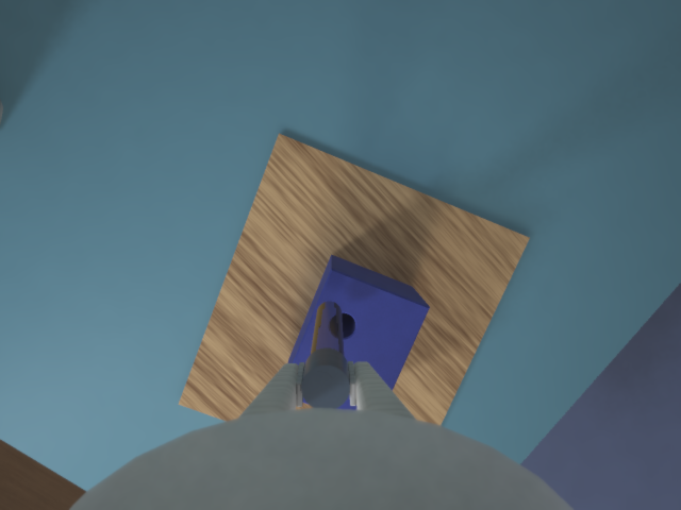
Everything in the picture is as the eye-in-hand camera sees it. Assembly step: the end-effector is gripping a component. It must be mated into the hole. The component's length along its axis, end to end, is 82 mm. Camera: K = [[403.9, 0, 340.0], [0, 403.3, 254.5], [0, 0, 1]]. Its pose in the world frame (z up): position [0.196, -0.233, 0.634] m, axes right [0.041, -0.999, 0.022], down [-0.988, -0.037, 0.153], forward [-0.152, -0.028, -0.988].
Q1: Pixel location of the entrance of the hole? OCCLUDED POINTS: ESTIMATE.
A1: (342, 325)
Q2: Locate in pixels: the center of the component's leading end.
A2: (329, 312)
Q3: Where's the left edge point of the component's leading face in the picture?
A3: (318, 313)
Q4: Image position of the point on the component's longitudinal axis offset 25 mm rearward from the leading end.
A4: (328, 328)
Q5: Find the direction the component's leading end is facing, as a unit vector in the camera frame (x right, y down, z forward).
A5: [-0.01, -0.15, 0.99]
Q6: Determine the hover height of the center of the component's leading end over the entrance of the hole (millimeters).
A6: 9.8
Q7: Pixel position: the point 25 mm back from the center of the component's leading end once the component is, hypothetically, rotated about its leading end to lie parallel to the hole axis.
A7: (329, 328)
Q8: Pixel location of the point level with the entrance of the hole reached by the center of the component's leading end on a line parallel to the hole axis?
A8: (329, 307)
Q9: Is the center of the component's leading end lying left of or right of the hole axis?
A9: Left
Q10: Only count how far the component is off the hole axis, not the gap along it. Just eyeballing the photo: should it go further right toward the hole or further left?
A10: It should go further right.
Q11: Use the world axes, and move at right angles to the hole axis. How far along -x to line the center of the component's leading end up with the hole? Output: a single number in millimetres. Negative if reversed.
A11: 10.2
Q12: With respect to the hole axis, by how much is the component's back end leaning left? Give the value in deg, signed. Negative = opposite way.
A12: 1
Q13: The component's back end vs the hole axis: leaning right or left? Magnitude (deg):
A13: 1 degree left
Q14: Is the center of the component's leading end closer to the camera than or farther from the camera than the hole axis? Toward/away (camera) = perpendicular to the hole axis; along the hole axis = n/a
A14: Closer
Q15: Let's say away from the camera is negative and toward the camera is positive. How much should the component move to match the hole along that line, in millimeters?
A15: -10.8 mm
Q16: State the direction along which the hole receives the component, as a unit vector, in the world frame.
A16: [0.00, 0.00, -1.00]
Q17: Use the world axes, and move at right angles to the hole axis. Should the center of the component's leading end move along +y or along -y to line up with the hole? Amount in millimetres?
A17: 7.7 mm -y
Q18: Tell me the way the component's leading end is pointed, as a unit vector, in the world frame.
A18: [0.00, -0.01, -1.00]
